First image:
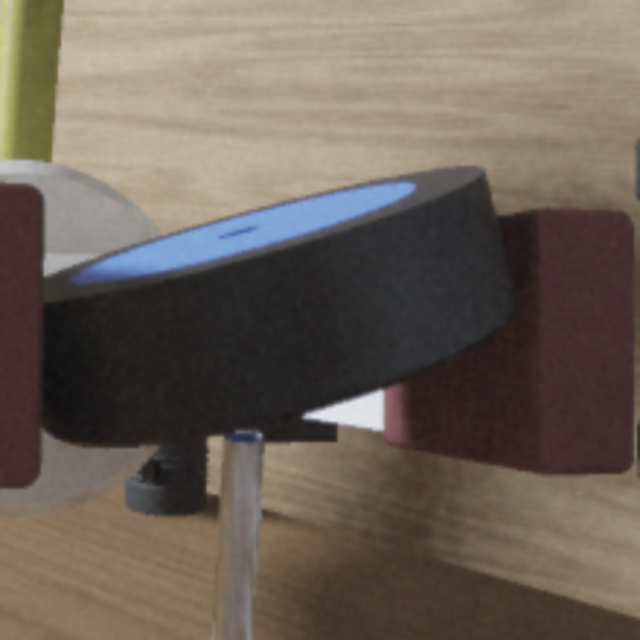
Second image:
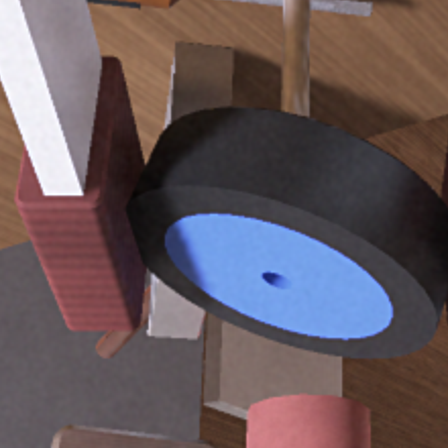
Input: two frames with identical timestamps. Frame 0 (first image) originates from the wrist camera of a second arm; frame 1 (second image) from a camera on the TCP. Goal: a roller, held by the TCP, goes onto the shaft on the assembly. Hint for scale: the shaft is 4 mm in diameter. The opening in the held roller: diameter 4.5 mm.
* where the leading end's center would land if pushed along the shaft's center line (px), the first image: (272, 437)
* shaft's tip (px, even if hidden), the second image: (294, 148)
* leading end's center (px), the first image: (277, 363)
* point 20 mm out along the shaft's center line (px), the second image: (292, 280)
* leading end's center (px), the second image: (307, 202)

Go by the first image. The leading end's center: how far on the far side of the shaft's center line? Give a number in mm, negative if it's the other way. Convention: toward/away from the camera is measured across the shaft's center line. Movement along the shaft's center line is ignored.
-2.0

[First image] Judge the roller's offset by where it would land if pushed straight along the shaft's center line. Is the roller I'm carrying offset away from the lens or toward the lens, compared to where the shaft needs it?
It's offset toward the lens.
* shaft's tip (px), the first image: (244, 431)
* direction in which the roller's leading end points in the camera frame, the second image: [0.31, -0.84, 0.44]
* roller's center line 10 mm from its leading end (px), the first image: (249, 261)

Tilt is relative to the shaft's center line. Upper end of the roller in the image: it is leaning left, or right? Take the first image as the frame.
left

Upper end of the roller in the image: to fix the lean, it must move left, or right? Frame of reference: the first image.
right
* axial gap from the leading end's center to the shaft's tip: 7.1 mm

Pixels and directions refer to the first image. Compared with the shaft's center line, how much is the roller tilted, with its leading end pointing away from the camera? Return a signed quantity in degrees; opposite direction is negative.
2

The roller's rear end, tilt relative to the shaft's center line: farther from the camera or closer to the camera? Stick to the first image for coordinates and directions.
closer
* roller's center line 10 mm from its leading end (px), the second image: (284, 262)
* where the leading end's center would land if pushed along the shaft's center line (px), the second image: (308, 157)
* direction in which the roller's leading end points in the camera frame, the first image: [0.27, 0.95, 0.13]

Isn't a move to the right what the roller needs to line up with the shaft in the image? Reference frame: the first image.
No
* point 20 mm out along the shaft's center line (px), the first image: (256, 223)
